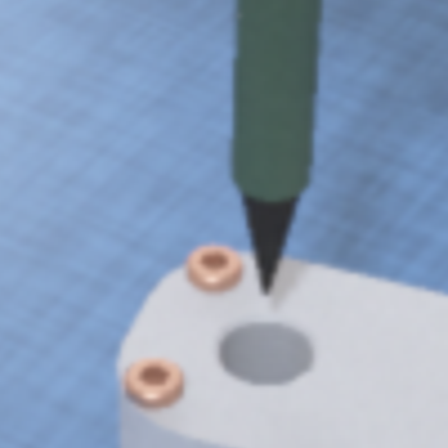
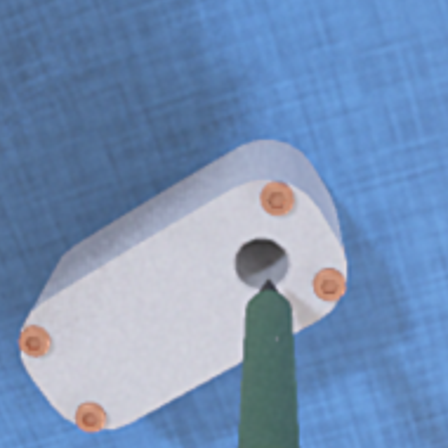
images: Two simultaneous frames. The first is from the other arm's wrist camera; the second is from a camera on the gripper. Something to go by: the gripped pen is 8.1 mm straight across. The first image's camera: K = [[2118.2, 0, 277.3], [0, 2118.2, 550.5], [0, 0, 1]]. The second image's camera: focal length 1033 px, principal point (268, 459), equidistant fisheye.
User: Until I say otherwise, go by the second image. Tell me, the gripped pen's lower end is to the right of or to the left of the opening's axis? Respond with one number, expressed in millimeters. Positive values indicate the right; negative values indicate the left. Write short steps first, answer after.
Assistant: Leading end at (268, 280), opening at (261, 264)
Gap along the axis ≈ 6.3 mm
Pushed straight in, it lands at (268, 269)
Its miss has a component of 7.5 px to the right
Scale that way ≈ 5.35 px/mm
Offset = 7.5 / 5.35 = 1.4 mm
Answer: 1.4
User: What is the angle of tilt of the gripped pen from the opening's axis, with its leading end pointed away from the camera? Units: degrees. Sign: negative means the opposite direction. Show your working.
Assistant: Leading end at (268, 280)
50 mm back along its center line: (268, 407)
If it were straight, that would be at (267, 405)
The difference has a component of 1.7 px further from the camera
At about 6.5 px/mm, that's 1.7 / 6.5 = 0.3 mm
Its back end leans asin(0.3 / 50) = 0° that way
Answer: 0
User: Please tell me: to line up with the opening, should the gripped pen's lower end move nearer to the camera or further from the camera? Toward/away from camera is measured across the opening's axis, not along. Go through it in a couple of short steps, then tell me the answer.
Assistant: The second image: leading end at (268, 280), opening at (261, 264)
The first image: leading end at (266, 294), opening at (266, 349)
Let g be the gap along the axis, d the offset away from the second image's camera, and s the offset to the right in the second image
s ≈ 1.4 mm
In the second image it looks 2.8 mm out along the axis: 0.33 g + 0.94 d - 0.01 s = 2.8
In the first image it looks 5.7 mm out along the axis: 0.74 g + 0.45 d + 0.5 s = 5.7
Solving: g = 6.3 mm, d = 0.8 mm
Answer: Nearer
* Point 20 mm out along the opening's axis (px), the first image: (273, 199)
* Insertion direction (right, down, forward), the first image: [-0.04, 0.67, 0.74]
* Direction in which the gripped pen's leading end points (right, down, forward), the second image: [0.00, -0.50, 0.86]
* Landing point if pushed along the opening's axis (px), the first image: (264, 338)
